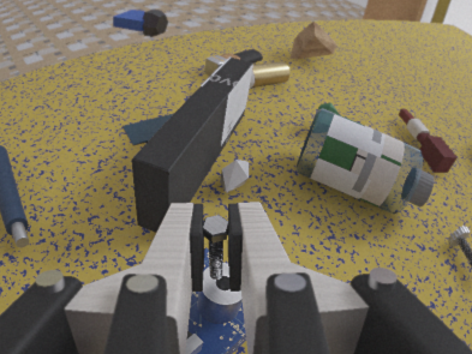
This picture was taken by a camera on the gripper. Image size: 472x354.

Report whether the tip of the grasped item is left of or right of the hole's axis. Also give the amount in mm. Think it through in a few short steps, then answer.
Tip at [216, 274], hole at [224, 283]
Gap along the axis ≈ 3.9 mm
Pushed straight in, it lands at [214, 280]
Its miss has a component of 9.9 px left
Scale that way ≈ 3.29 px/mm
Offset = 9.9 / 3.29 = 3.0 mm
=> 3.0 mm left
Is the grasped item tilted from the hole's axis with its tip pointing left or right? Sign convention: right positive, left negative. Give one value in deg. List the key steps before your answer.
Tip at [216, 274]
20 mm back along its center line: [215, 232]
If it were straight, that would be at [225, 233]
The difference has a component of 9.2 px left
At about 4.04 px/mm, that's 9.2 / 4.04 = 2.3 mm
Its top leans asin(2.3 / 20) = 7° that way, so its tip points right
=> 7
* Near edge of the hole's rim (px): [222, 290]
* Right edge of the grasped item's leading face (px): [222, 275]
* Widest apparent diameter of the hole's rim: 17 px
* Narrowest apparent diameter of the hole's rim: 15 px
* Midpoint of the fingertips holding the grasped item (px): [216, 230]
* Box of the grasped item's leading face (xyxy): [209, 268, 222, 280]
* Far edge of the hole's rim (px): [226, 275]
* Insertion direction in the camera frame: [-0.09, 0.69, 0.72]
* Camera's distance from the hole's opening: 10.4 cm
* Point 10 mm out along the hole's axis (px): [229, 265]
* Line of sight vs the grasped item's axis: 31°
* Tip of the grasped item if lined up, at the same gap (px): [226, 276]
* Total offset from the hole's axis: 3.0 mm
